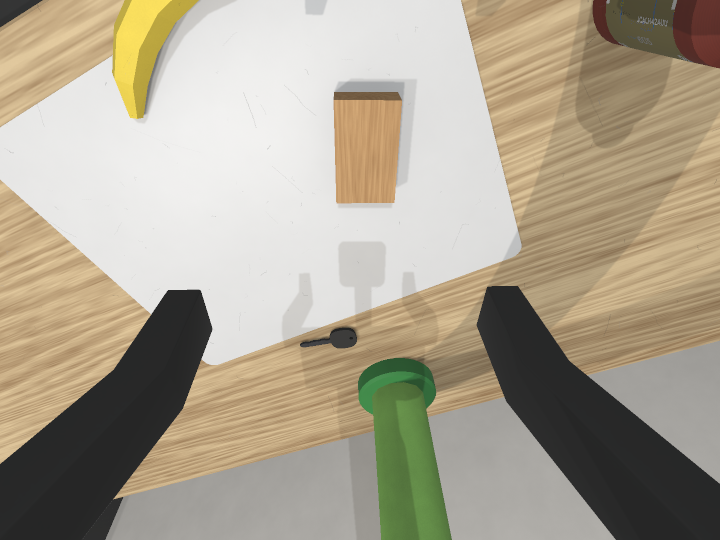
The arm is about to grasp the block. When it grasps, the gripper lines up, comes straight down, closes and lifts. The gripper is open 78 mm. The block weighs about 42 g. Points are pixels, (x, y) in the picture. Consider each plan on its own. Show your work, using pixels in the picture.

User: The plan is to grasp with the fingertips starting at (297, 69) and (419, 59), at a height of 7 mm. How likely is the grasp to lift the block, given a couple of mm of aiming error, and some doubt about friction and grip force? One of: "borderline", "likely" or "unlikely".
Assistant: Way in: clear.
Between the pads: nothing. They close 9 mm to the side of it.
Answer: unlikely

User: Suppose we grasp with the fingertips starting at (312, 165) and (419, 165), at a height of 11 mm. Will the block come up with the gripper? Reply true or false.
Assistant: Way in: clear.
The fingers overlap it by 11 mm from their tips.
Width at the pads: 42 mm
Once gripped, the pads press on it head-on.
Weight: about 42 g
Center of mass: (365, 150), 11 mm horizontally from the middle of where it's gripped
The pads can hold that.
Answer: true

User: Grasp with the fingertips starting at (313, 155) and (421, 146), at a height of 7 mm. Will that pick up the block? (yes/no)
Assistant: Way in: clear.
The fingers overlap it by 15 mm from their tips.
Width at the pads: 44 mm
Once gripped, the pads press on it head-on.
Weight: about 42 g
Center of mass: (365, 150), 2 mm horizontally from the middle of where it's gripped
The pads can hold that.
Answer: yes
